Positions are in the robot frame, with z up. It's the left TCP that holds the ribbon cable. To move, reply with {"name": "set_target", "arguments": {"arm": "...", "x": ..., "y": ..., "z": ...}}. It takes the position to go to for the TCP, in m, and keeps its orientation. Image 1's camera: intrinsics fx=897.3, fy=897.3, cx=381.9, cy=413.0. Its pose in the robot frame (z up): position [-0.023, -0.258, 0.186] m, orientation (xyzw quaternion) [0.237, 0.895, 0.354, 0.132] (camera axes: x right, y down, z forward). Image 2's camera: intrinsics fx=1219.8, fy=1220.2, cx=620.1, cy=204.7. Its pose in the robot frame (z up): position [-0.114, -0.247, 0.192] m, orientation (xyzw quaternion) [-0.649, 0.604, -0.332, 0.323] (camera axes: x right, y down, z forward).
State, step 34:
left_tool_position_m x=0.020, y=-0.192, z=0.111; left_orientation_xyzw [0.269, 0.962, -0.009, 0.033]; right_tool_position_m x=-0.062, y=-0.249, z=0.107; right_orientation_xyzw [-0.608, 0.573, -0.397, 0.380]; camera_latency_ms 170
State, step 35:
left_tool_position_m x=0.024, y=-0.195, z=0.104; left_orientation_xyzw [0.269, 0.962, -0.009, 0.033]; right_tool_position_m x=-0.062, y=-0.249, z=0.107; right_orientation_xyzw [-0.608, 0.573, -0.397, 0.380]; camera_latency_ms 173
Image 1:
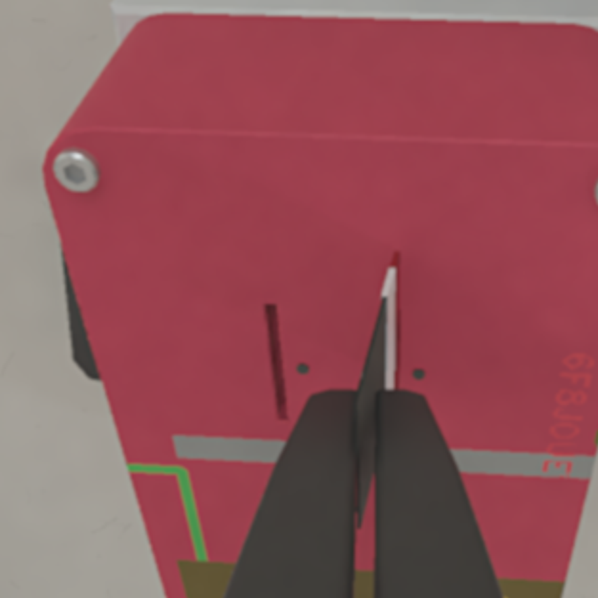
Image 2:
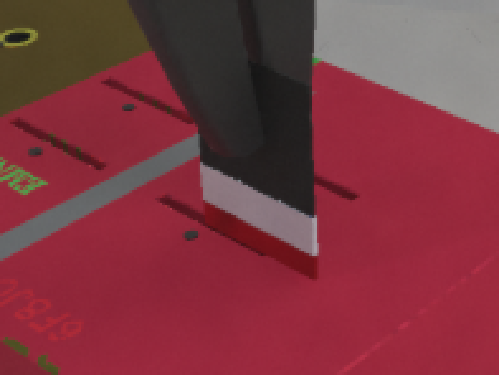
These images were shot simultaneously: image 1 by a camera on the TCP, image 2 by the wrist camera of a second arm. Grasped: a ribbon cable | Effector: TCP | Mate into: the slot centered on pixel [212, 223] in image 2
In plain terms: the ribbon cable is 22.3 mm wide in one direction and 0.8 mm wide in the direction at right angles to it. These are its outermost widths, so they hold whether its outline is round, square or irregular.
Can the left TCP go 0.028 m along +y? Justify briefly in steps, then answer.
Now at x=0.024, y=-0.195, z=0.104
Move by x=0.000, y=0.028, z=0.000
x: 0.024 + 0.000 = 0.024
y: -0.195 + 0.028 = -0.167
z: 0.104 + 0.000 = 0.104
=> {"name": "set_target", "arguments": {"arm": "left", "x": 0.024, "y": -0.167, "z": 0.104}}
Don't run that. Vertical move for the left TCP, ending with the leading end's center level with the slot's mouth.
{"name": "set_target", "arguments": {"arm": "left", "x": 0.024, "y": -0.195, "z": 0.104}}
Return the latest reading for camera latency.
173 ms
